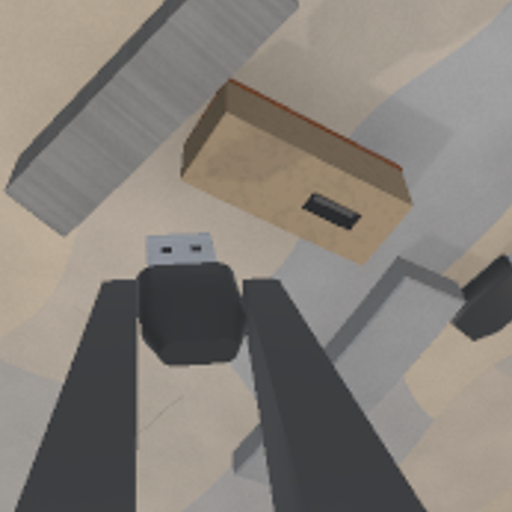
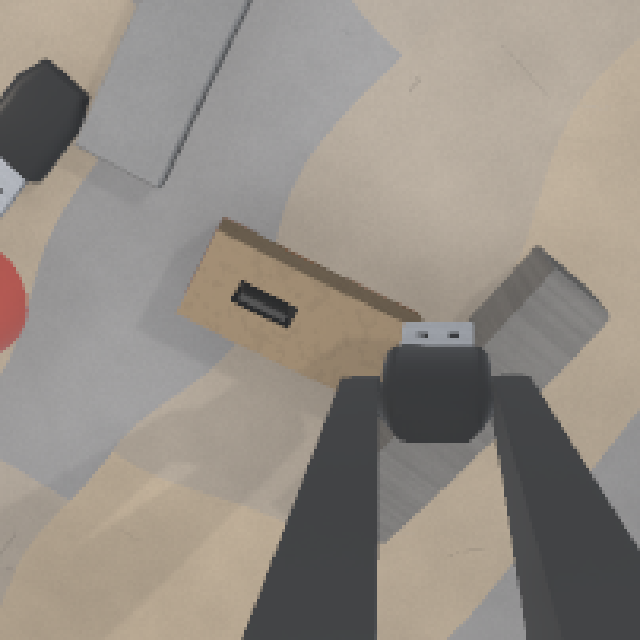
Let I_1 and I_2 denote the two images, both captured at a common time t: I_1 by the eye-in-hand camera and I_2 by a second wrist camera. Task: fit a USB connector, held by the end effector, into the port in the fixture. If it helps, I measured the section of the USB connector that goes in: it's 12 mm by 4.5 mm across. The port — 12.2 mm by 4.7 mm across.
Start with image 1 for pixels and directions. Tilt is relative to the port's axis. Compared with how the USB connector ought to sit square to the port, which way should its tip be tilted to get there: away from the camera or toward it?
Toward it
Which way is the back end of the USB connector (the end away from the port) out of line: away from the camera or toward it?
Toward it
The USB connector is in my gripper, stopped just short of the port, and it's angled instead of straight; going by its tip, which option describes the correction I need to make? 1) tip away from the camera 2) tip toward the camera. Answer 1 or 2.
2
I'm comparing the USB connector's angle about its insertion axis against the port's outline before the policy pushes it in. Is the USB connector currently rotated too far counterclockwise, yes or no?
Yes.
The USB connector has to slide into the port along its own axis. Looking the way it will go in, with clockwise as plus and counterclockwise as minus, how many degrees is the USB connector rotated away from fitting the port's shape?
-28°
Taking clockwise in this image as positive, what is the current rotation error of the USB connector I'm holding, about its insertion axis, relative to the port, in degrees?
-28°
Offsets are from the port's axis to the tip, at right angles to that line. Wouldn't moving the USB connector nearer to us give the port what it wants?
No
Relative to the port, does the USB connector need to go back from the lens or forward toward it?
Back from the lens, 4.9 mm.
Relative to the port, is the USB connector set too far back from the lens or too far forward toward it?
Too far forward toward the lens, 4.9 mm.
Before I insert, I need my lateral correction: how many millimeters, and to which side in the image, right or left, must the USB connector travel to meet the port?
30.3 mm, right
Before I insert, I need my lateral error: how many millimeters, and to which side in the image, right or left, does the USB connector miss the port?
30.3 mm, left
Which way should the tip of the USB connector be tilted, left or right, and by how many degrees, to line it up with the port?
Right, 10 degrees
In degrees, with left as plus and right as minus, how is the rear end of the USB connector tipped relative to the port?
-10°
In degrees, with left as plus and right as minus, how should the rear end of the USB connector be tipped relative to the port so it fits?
+10°
